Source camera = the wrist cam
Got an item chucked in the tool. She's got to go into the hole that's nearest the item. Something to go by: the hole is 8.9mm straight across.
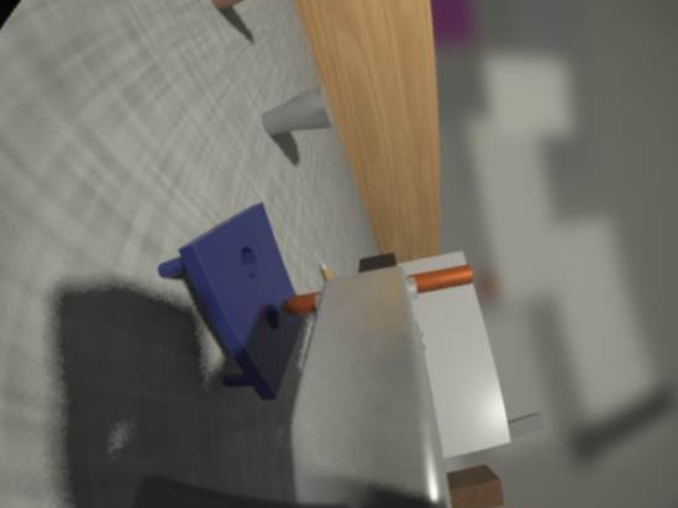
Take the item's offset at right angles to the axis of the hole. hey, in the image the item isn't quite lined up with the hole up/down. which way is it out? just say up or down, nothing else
up
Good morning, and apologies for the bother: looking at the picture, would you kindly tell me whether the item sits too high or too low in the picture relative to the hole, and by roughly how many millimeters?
Too high, by 2.6 mm
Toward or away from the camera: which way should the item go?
Toward the camera
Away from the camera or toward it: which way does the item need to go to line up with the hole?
toward
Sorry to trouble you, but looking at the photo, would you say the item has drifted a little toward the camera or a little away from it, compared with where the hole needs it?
away
